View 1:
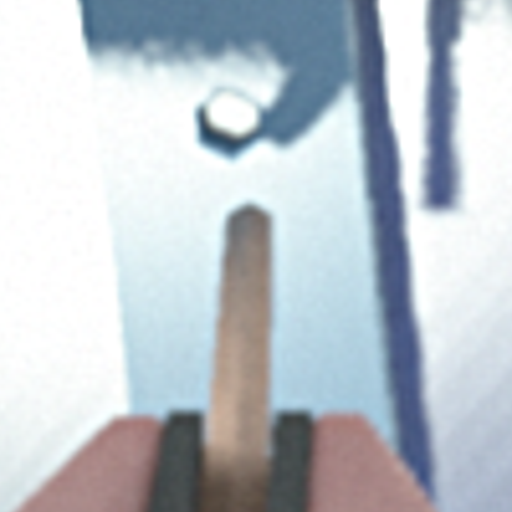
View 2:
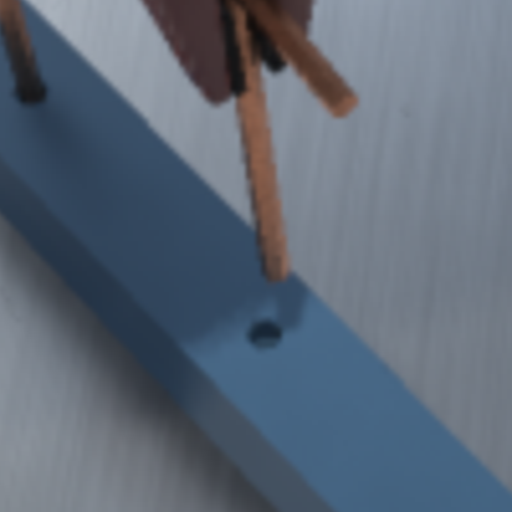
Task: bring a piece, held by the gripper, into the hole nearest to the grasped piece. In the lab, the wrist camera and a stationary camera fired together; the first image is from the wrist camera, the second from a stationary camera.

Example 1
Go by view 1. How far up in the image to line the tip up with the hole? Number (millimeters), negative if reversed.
2.6
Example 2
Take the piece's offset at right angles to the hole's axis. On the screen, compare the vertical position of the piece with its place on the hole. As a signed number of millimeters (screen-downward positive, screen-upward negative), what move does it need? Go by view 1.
-2.6 mm
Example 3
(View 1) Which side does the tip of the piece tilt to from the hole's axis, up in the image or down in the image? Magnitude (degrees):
0 deg
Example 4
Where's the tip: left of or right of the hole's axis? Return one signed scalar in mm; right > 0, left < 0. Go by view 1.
2.1
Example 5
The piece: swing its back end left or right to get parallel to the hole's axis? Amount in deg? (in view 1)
left, 1 deg
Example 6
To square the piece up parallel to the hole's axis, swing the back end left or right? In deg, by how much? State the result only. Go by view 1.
left, 1 deg
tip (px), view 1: [249, 226]
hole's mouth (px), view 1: [228, 125]
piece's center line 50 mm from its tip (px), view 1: [236, 489]
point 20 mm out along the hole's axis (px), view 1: [215, 196]
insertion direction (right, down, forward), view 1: [0.00, -0.34, 0.94]
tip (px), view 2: [276, 272]
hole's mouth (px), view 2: [265, 334]
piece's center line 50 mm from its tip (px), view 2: [242, 49]
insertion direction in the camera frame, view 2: [0.06, 0.52, 0.85]
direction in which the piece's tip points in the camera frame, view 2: [0.04, 0.53, 0.84]
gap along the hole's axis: 17.5 mm
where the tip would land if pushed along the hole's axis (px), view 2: [289, 340]
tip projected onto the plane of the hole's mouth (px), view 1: [258, 162]
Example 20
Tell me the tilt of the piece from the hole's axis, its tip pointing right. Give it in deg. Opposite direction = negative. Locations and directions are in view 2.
-1
